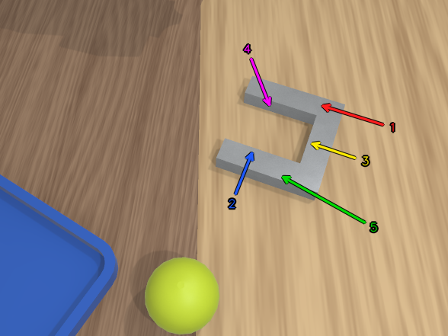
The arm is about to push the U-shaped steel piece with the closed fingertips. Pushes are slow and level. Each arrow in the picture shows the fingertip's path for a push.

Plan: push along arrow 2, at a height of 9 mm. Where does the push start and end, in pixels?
From (235, 193) to (251, 153)

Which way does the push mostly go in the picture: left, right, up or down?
up

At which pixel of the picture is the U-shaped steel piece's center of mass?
(290, 137)

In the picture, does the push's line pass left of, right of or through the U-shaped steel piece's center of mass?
Left of it

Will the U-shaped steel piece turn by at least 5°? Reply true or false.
true
